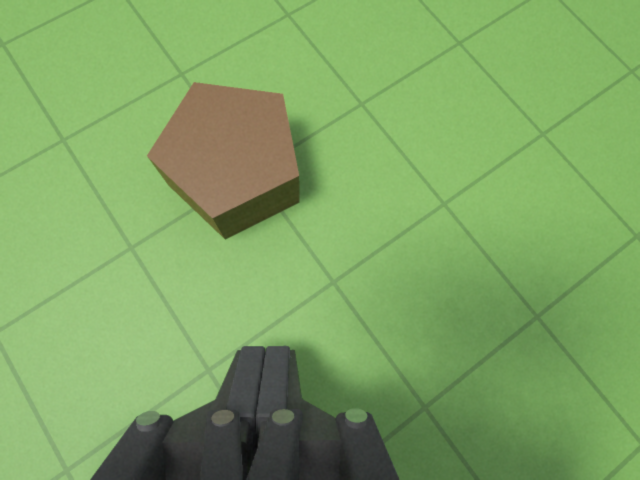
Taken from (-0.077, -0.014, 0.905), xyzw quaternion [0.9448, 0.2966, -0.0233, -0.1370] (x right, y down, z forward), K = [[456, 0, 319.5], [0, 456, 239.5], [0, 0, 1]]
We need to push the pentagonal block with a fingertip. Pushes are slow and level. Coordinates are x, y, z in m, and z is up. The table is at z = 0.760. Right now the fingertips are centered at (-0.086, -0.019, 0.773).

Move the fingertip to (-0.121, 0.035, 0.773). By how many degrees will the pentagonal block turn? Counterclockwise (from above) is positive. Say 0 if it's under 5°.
29

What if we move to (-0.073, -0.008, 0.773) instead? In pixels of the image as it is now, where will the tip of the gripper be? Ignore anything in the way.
(326, 360)

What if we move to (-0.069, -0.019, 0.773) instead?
(313, 403)

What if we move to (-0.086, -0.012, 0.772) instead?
(281, 347)
